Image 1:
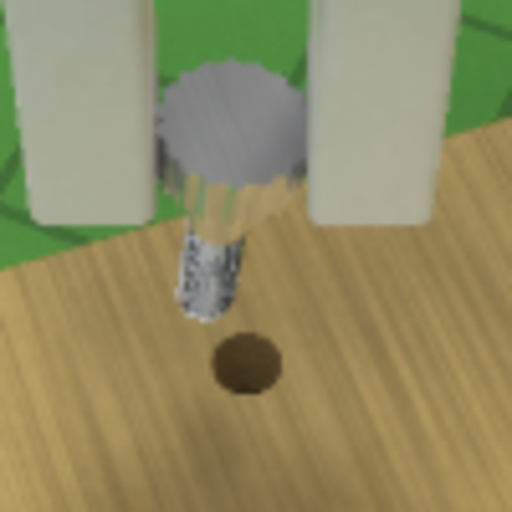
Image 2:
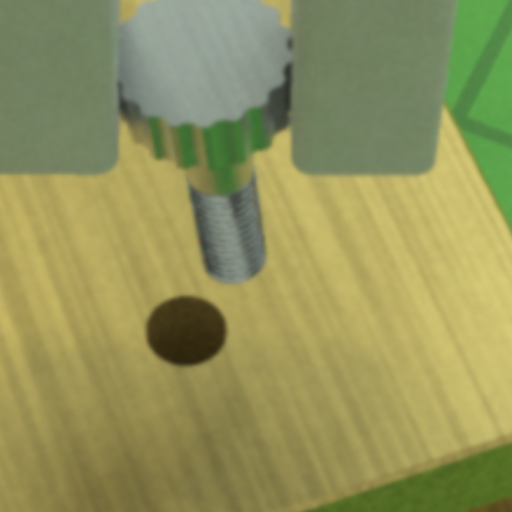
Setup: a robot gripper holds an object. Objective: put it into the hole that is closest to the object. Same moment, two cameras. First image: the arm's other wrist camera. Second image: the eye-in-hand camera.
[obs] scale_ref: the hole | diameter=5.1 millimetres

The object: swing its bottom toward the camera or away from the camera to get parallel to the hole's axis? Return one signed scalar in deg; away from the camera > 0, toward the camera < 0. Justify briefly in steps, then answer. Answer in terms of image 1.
Bottom at [205, 296]
10 mm back along its center line: [219, 213]
If it were straight, that would be at [203, 213]
The difference has a component of 0.1 px away from the camera
At about 13.04 px/mm, that's 0.1 / 13.04 = 0.0 mm
Its rear end leans asin(0.0 / 10) = 0° that way
Answer: 0
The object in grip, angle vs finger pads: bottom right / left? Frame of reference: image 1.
Left
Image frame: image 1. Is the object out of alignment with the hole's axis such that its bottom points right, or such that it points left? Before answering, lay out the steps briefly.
Bottom at [205, 296]
10 mm back along its center line: [219, 213]
If it were straight, that would be at [203, 213]
The difference has a component of 15.6 px right
At about 15.74 px/mm, that's 15.6 / 15.74 = 1.0 mm
Its rear end leans asin(1.0 / 10) = 6° that way, so its bottom points left
Answer: Left
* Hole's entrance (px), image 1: [246, 363]
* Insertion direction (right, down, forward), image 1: [-0.01, 0.58, 0.81]
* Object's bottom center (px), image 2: [234, 257]
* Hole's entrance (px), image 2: [186, 330]
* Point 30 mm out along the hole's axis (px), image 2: [184, 29]
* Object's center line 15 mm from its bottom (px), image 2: [209, 106]
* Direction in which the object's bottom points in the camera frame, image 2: [0.09, 0.59, 0.80]
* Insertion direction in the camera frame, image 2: [-0.01, 0.60, 0.80]
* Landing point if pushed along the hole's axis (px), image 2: [232, 333]
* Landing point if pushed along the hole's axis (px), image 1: [206, 361]
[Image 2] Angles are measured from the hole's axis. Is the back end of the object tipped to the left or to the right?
left
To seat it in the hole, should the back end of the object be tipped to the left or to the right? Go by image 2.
right
